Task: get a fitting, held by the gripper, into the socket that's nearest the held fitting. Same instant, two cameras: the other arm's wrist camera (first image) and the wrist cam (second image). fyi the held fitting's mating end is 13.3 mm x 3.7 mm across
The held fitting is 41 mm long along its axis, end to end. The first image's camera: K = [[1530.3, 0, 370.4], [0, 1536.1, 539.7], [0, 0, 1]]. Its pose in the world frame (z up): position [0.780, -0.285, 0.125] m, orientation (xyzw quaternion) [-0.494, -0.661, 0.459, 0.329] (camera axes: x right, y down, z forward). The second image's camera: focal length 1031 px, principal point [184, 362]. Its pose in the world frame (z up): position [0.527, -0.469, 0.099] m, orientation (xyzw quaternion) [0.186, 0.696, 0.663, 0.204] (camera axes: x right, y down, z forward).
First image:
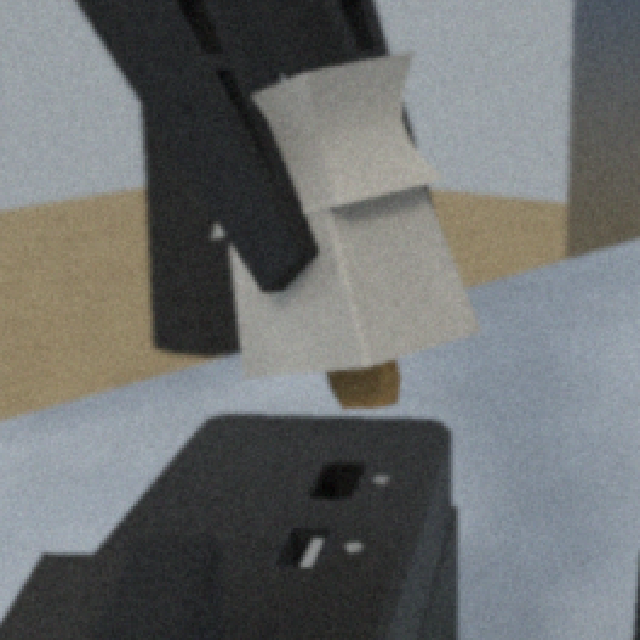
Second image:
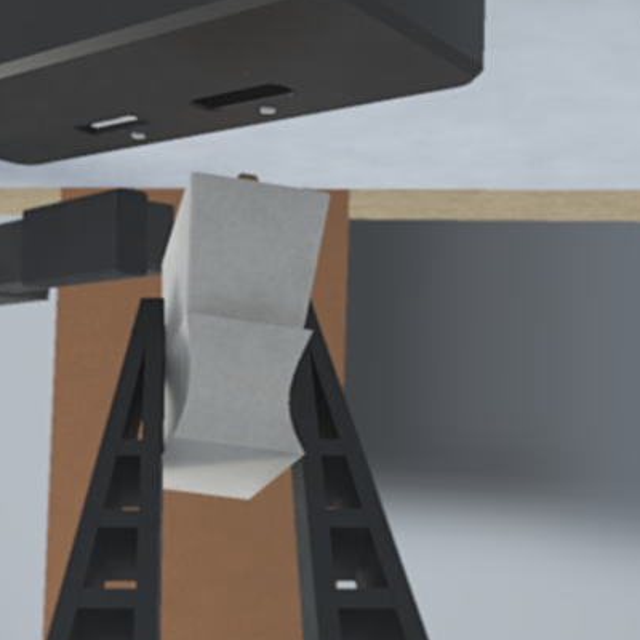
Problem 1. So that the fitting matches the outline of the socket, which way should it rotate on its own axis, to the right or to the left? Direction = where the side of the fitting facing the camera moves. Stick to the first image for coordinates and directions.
left

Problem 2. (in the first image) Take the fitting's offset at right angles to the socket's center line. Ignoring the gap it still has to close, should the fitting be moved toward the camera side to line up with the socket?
No

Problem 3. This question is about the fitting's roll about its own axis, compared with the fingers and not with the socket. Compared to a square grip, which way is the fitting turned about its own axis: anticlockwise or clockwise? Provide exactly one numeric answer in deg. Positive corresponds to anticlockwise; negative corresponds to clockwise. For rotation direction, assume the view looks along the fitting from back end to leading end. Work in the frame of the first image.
-8

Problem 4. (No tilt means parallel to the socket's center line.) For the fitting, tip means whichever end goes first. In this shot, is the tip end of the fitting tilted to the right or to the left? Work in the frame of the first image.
It's tilted to the right.

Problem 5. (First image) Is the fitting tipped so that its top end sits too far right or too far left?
left

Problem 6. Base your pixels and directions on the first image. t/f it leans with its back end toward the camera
false

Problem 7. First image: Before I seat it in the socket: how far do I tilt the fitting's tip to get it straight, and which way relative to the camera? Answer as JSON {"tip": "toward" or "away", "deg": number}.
{"tip": "away", "deg": 9}

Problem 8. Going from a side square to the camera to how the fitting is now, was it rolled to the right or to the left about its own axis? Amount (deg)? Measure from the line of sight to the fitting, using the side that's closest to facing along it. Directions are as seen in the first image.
right, 31°
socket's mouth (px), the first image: [337, 479]
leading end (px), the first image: [370, 405]
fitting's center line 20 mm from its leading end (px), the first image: [332, 253]
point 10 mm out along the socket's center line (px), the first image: [336, 408]
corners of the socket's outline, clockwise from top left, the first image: [327, 461], [366, 462], [349, 499], [307, 497]
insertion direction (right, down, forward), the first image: [0.02, 0.93, 0.36]
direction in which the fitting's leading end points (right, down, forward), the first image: [0.24, 0.95, 0.21]
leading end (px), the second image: [242, 190]
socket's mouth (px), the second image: [241, 98]
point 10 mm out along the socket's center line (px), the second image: [239, 171]
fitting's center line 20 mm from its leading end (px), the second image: [229, 323]
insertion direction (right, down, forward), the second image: [0.04, -1.00, 0.04]
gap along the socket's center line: 11.4 mm
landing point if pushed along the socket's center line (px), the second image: [245, 111]
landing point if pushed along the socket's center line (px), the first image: [371, 488]
